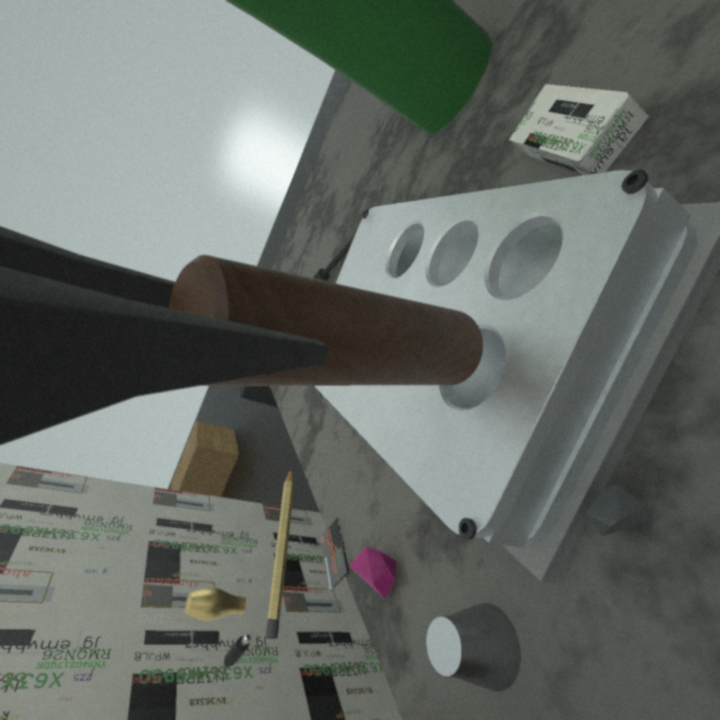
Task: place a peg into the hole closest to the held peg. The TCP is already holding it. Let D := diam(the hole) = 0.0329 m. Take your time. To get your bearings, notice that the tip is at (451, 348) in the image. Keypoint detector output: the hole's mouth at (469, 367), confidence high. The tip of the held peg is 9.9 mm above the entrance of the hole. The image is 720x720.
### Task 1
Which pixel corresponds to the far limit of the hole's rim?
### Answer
(445, 356)
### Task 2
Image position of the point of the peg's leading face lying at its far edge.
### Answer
(427, 339)
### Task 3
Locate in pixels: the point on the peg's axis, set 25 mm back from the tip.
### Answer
(410, 343)
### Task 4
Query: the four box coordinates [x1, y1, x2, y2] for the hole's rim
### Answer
[440, 327, 503, 407]
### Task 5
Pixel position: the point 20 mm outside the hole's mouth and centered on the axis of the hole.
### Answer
(430, 350)
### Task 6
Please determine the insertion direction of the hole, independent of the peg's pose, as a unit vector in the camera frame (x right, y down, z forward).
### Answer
[0.84, 0.29, 0.46]
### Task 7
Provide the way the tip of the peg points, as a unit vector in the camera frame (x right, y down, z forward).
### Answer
[0.72, 0.02, 0.70]
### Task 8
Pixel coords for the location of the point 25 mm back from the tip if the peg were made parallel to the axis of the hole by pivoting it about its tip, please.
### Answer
(400, 325)
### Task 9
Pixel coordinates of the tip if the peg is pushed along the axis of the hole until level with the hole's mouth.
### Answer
(470, 356)
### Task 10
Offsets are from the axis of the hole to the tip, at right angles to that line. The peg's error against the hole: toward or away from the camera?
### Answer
Away
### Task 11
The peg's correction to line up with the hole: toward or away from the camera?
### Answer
Toward
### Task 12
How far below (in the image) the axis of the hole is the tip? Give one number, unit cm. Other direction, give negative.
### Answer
-0.4
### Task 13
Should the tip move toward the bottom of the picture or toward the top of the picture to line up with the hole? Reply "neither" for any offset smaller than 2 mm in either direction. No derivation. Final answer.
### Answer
Down
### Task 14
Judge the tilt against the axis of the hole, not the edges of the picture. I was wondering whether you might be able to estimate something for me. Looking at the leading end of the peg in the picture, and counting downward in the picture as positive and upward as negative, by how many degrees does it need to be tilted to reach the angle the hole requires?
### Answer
+9.9°
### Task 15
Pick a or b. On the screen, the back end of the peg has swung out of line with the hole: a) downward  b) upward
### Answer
a
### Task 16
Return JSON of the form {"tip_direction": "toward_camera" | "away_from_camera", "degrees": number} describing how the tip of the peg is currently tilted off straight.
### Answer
{"tip_direction": "away_from_camera", "degrees": 19.4}
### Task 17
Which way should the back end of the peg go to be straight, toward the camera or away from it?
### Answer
Away from the camera, by 19.4°.
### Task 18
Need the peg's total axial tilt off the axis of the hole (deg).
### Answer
21.7 degrees
